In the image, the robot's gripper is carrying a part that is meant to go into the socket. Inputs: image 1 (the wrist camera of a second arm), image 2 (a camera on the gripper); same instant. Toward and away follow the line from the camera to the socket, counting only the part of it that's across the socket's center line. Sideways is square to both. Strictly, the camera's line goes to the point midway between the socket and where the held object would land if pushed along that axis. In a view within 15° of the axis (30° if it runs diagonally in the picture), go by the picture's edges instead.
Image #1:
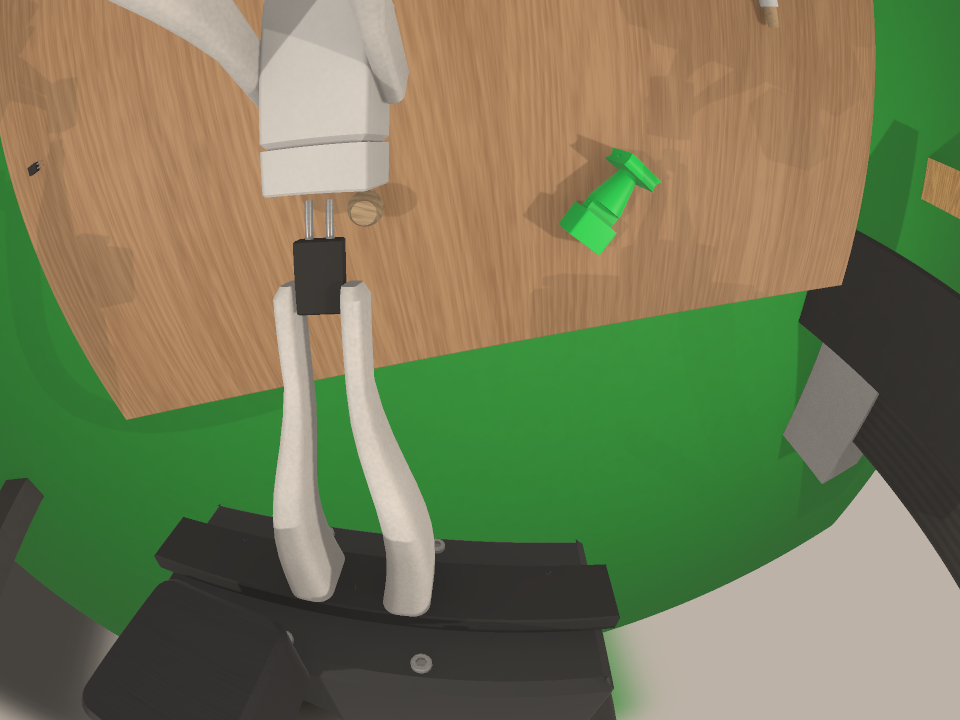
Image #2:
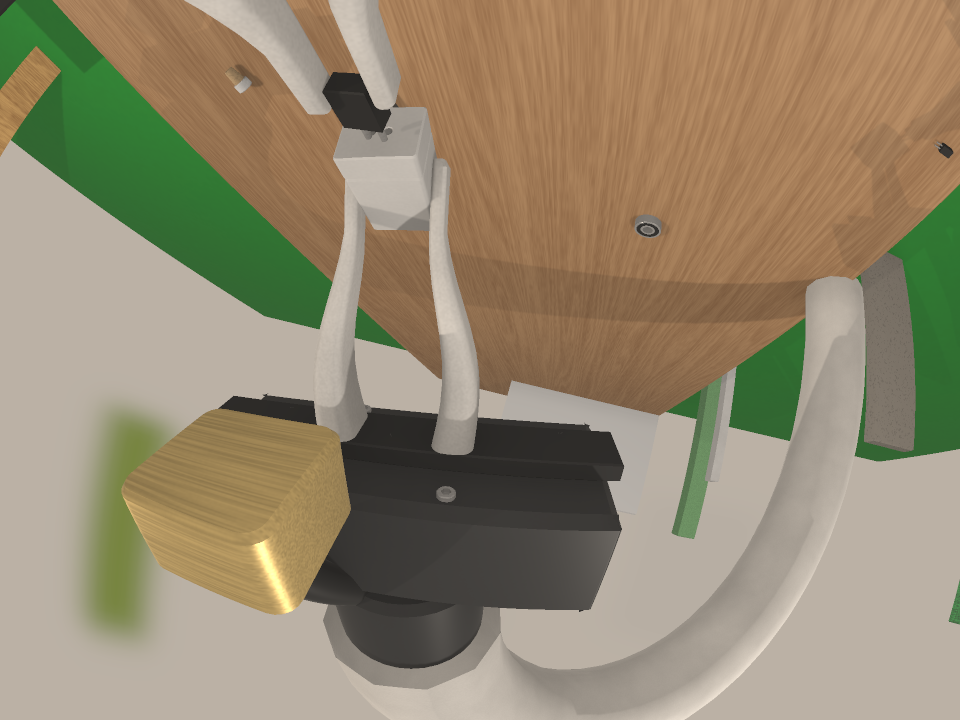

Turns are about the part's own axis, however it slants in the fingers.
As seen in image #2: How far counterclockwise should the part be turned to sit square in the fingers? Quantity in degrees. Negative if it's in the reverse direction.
12

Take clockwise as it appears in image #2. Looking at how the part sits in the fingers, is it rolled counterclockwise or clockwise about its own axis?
clockwise

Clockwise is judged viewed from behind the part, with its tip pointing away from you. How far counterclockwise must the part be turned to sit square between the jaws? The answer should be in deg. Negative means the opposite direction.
12
